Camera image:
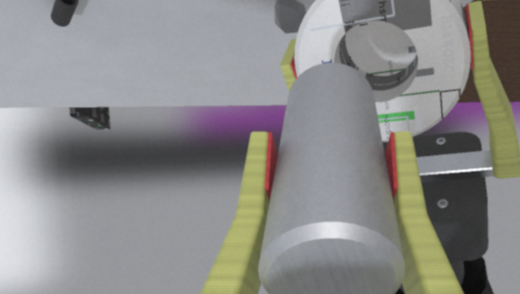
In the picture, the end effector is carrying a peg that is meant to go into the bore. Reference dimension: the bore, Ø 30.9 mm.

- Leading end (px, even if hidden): [331, 102]
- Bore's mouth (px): [375, 64]
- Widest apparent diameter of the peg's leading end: 74 px
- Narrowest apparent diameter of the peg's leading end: 67 px
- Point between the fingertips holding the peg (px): [331, 151]
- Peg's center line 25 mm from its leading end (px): [331, 142]
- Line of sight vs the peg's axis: 27°
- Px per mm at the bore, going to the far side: 2.6
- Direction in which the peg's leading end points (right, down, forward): [0.00, -0.63, 0.77]
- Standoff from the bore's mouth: 0.023 m
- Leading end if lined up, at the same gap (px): [367, 91]
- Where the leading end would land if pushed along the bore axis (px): [342, 74]
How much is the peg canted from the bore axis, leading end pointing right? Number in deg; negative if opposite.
-11
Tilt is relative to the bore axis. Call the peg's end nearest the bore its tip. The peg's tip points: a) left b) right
a
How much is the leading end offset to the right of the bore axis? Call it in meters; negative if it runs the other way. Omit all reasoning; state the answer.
-0.010
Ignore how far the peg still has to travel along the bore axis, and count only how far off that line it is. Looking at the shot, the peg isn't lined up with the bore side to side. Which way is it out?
Left
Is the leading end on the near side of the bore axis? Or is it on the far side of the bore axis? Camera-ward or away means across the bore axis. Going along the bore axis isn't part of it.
Far side
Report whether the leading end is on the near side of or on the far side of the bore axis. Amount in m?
Far side, 0.008 m
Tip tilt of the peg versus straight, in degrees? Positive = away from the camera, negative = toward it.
+4°
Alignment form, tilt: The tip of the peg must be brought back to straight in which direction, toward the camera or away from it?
The tip must be brought back 4° toward the camera.
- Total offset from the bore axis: 0.013 m
